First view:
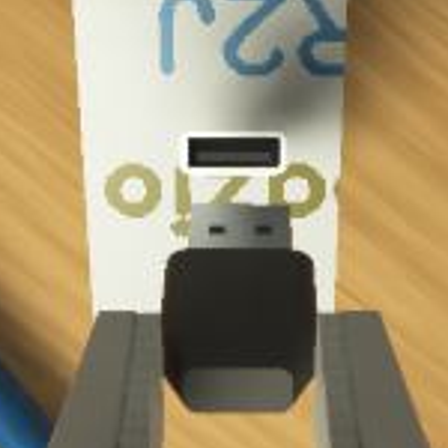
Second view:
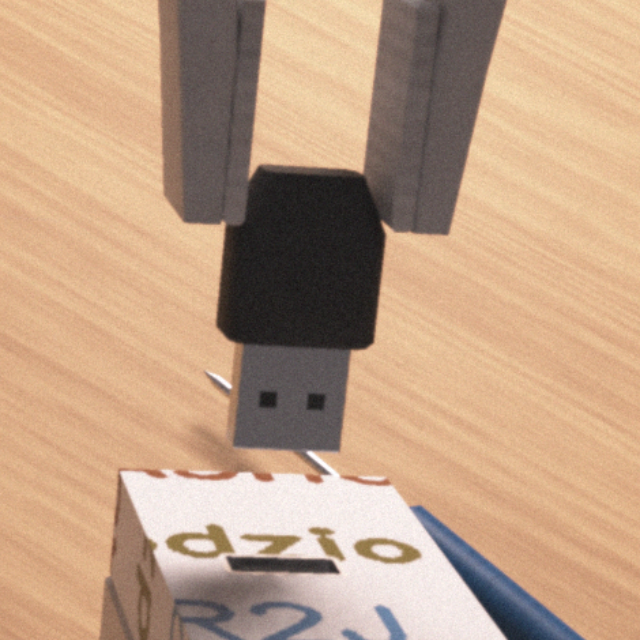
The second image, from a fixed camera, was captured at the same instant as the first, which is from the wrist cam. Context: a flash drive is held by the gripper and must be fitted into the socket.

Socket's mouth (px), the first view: [233, 153]
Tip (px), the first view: [241, 218]
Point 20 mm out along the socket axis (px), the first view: [232, 233]
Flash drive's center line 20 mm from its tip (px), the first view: [239, 324]
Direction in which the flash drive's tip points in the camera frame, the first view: [0.01, -0.49, 0.87]
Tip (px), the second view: [282, 446]
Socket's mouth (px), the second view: [282, 565]
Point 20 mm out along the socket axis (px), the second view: [301, 392]
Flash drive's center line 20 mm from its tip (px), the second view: [301, 266]
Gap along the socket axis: 13.2 mm
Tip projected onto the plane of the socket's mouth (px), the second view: [270, 558]
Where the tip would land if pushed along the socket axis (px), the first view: [240, 166]
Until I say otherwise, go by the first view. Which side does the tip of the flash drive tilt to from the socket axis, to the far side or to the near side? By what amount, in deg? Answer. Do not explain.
3° to the near side
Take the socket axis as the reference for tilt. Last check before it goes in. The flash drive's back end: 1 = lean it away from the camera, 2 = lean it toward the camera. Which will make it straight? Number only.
2
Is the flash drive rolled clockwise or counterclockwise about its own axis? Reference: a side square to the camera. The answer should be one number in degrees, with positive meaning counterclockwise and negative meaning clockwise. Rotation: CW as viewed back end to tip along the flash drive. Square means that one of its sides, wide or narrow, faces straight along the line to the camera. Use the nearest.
+1
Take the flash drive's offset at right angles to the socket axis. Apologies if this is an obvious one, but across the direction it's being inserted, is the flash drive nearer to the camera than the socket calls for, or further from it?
further
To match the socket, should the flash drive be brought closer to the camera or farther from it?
Closer
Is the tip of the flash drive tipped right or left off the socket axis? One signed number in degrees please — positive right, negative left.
+1
